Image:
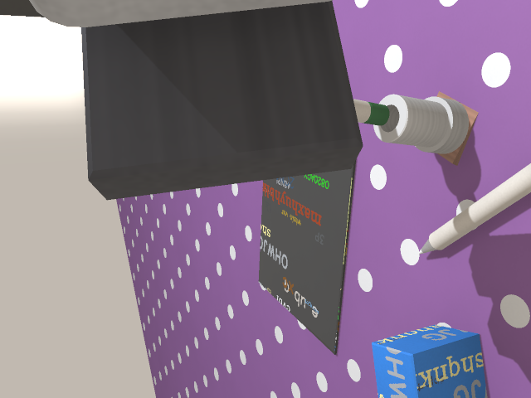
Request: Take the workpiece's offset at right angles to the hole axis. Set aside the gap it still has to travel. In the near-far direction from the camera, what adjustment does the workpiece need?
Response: Move it nearer the camera.

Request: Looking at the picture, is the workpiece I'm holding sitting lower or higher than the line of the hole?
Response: higher

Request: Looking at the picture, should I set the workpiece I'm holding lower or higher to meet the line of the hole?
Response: lower

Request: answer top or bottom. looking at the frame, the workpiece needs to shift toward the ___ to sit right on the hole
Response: bottom
